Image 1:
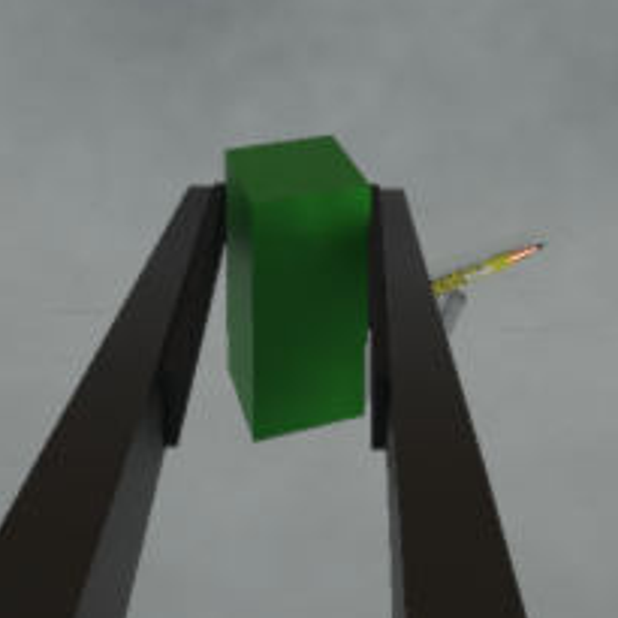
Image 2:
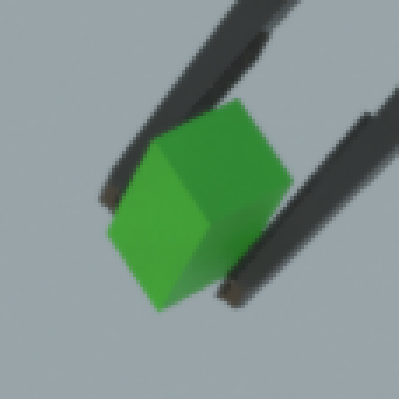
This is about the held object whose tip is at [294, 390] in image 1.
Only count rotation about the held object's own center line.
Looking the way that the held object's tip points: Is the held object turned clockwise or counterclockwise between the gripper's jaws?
counterclockwise
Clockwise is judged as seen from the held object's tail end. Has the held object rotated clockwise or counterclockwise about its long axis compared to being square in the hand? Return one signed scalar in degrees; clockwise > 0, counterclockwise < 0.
-20
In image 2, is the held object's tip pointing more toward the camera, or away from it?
toward
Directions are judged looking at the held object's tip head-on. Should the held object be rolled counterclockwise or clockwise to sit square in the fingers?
counterclockwise
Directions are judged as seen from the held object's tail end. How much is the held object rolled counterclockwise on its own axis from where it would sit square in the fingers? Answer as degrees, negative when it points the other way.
20
